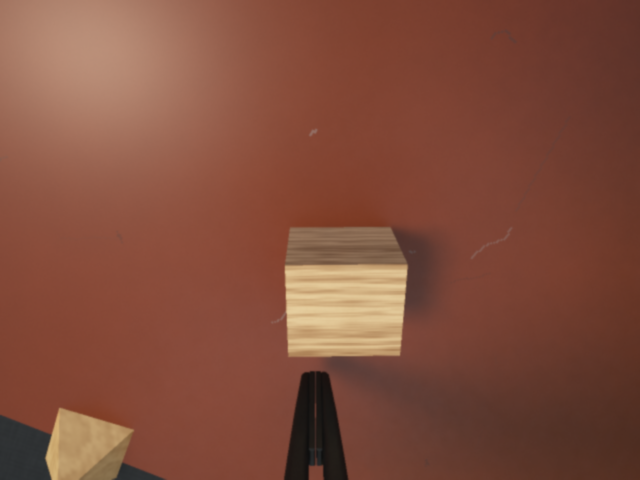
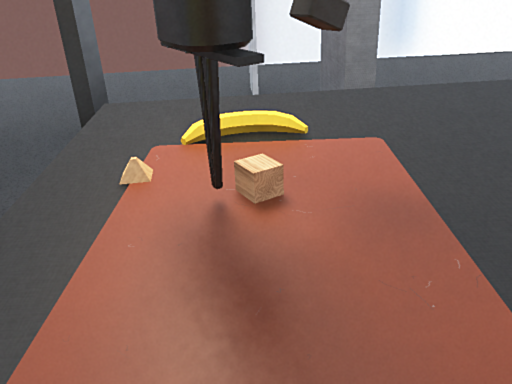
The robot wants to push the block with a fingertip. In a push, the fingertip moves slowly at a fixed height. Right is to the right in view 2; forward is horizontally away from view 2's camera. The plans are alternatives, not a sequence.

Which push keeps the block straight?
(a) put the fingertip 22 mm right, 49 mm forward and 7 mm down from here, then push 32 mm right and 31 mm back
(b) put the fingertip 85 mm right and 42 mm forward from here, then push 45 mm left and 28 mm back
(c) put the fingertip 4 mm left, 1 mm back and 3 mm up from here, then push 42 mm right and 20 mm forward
(b)
